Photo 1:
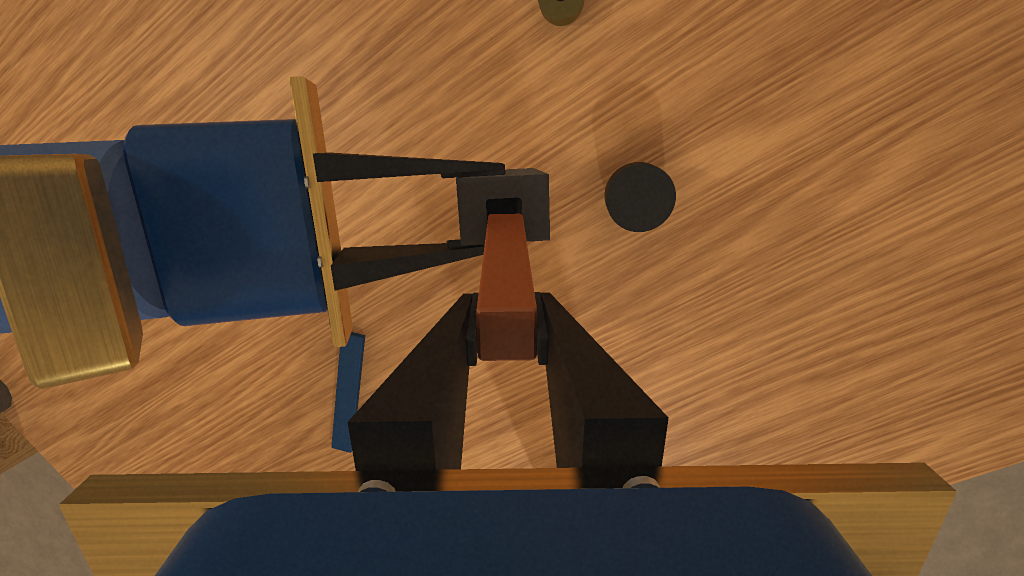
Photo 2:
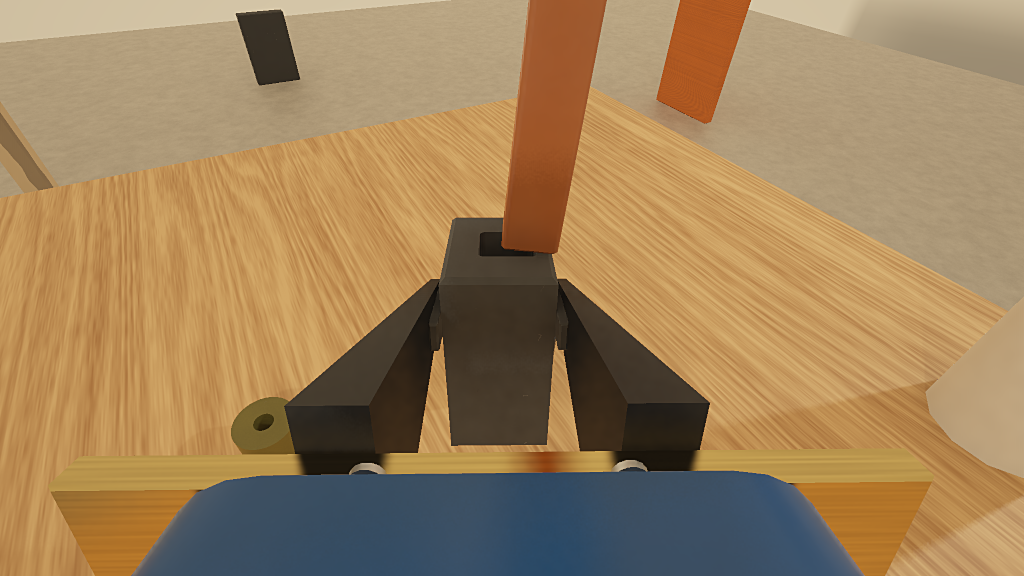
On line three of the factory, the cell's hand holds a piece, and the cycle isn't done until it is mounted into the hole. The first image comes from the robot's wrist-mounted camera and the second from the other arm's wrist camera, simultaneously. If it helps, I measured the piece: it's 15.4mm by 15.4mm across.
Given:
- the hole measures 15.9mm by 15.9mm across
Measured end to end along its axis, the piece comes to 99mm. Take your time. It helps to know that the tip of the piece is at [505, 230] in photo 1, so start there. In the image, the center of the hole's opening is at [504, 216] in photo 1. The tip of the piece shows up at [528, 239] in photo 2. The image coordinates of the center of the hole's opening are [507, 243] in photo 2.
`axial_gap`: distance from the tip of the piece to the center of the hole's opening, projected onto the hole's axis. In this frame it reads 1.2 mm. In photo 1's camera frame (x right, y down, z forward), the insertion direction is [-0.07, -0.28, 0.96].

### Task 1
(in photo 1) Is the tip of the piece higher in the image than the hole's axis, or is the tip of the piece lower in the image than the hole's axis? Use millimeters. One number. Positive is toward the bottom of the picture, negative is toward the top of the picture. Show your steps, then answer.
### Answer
Leading end at [505, 230], hole at [504, 216]
Gap along the axis ≈ 1.2 mm
Pushed straight in, it lands at [505, 229]
Its miss has a component of 13.7 px toward the bottom of the picture
Scale that way ≈ 2.22 px/mm
Offset = 13.7 / 2.22 = 6.2 mm
Final answer: 6.2

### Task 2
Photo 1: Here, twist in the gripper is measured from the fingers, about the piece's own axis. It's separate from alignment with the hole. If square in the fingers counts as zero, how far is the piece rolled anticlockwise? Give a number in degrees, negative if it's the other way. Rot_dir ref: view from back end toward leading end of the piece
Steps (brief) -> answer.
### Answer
Across its leading end, its midline runs from [490, 230] to [521, 230]
Square in the fingers, that would run from [490, 230] to [521, 230]
So it's rolled about 0°
Final answer: 0

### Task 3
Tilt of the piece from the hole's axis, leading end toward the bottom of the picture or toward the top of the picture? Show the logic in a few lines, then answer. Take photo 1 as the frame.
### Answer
Leading end at [505, 230]
50 mm back along its center line: [506, 269]
If it were straight, that would be at [514, 255]
The difference has a component of 14.4 px toward the bottom of the picture
At about 2.79 px/mm, that's 14.4 / 2.79 = 5.2 mm
Its back end leans asin(5.2 / 50) = 6° that way, so its leading end points toward the top of the picture
Final answer: Up

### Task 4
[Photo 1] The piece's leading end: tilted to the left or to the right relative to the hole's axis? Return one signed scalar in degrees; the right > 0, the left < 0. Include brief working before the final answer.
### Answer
Leading end at [505, 230]
50 mm back along its center line: [506, 269]
If it were straight, that would be at [514, 255]
The difference has a component of 8.1 px to the left
At about 2.87 px/mm, that's 8.1 / 2.87 = 2.8 mm
Its back end leans asin(2.8 / 50) = 3° that way, so its leading end points to the right
Final answer: 3

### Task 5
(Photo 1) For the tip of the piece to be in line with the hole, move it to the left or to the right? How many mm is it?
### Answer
Left, 0.4 mm

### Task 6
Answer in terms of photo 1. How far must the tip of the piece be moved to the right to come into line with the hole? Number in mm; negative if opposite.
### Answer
-0.4

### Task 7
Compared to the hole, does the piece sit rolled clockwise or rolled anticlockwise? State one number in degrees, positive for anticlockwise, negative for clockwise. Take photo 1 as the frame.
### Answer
-2
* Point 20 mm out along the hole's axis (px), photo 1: [507, 223]
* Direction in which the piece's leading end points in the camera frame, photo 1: [-0.01, -0.38, 0.92]
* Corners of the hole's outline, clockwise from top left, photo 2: [480, 232], [533, 231], [537, 256], [478, 256]
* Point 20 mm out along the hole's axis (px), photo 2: [507, 174]
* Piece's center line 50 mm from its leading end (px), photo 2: [559, 43]
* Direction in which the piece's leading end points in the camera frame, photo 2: [-0.11, 0.82, 0.56]
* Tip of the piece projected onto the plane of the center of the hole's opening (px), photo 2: [528, 243]
